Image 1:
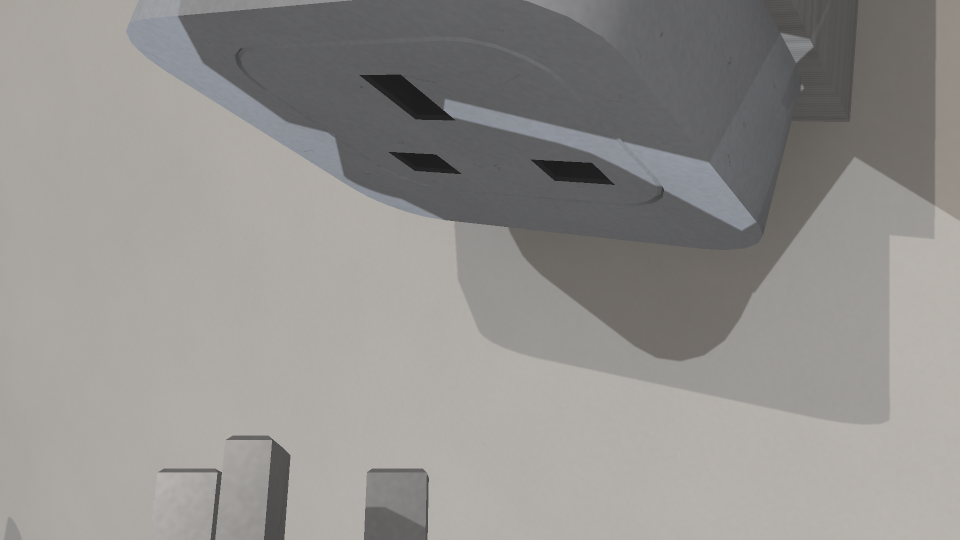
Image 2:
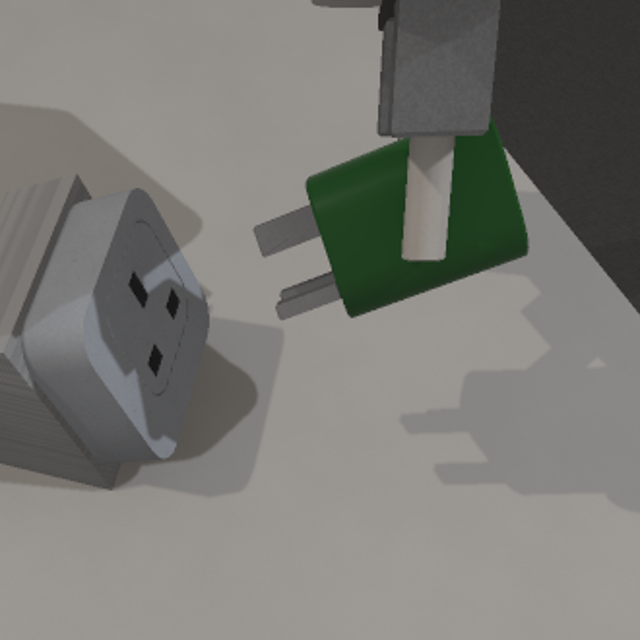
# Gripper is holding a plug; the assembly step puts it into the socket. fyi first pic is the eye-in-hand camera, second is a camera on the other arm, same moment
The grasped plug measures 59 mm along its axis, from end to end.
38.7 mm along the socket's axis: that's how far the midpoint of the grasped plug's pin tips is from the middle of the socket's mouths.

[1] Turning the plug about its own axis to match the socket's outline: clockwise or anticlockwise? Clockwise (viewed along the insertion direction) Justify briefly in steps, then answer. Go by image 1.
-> Across its tip, its midline runs from (132, 456) to (422, 456)
Matched to the socket, that would run from (180, 467) to (391, 442)
So it's rolled about 33° clockwise
Answer: anticlockwise
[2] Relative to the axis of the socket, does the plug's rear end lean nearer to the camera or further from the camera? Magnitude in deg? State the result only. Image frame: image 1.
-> nearer, 12 degrees
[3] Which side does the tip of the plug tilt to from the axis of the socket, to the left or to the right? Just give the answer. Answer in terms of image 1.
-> left
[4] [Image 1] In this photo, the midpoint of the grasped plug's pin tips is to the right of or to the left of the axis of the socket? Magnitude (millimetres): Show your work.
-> Tip at (277, 456), socket at (449, 131)
Gap along the axis ≈ 38.7 mm
Pushed straight in, it lands at (401, 100)
Its miss has a component of 54.8 px to the left
Scale that way ≈ 9.26 px/mm
Offset = 54.8 / 9.26 = 5.9 mm
Answer: left, 5.9 mm
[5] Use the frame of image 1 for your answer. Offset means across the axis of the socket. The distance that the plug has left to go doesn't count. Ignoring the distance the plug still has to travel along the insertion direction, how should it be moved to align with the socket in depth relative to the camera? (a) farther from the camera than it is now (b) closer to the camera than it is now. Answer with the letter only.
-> a
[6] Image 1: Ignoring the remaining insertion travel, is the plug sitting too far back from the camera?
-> No.
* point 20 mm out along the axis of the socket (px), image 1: (392, 300)
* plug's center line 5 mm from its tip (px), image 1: (273, 508)
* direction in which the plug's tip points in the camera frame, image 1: [0.00, -0.93, 0.36]
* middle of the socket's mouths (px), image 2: (150, 308)
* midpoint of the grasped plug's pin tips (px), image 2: (267, 270)
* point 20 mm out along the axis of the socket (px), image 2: (214, 297)
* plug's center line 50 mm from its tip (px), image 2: (463, 195)
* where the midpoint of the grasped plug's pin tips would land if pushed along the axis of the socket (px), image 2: (138, 294)
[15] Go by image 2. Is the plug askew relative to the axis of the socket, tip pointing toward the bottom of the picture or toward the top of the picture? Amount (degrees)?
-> down, 11 degrees
